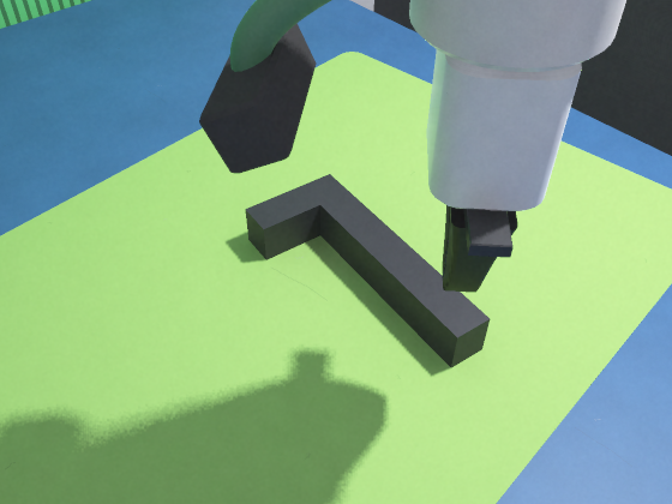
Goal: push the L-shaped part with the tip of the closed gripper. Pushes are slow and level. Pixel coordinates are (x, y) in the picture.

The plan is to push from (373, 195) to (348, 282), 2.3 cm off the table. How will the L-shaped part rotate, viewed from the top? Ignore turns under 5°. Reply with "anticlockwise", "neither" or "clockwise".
anticlockwise
